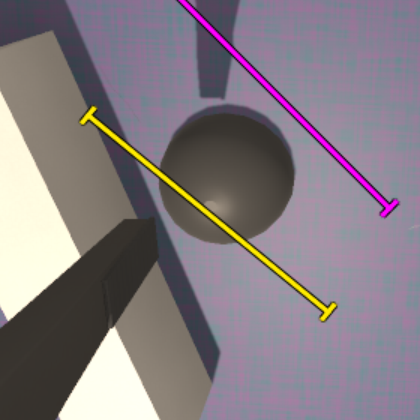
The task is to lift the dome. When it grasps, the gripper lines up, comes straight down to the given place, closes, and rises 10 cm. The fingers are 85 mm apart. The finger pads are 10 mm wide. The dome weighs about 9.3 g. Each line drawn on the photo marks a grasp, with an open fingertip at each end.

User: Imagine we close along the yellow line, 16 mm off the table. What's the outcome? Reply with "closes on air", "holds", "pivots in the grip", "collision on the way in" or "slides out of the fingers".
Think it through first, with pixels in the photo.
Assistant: Open fingertips: [88, 115] and [328, 311]
Way in: clear.
The fingers overlap it by 3 mm from their tips.
They meet a corner or a slope.
That's too steep for friction to hold.
Answer: slides out of the fingers
